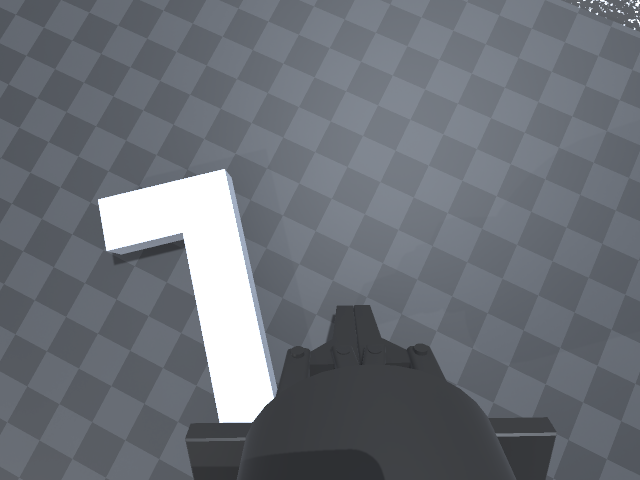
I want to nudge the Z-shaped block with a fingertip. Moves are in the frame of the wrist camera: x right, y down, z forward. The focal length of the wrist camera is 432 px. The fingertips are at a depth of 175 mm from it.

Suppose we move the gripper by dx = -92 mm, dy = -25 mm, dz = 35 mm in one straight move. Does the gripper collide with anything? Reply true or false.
true

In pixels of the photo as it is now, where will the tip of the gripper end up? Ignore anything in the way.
(157, 253)

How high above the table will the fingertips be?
-22 mm

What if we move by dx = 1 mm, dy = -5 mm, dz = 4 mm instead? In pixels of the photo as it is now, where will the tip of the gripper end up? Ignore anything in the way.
(354, 304)

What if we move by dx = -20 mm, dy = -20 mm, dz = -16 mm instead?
(303, 272)

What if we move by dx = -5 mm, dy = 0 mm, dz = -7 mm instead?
(341, 322)
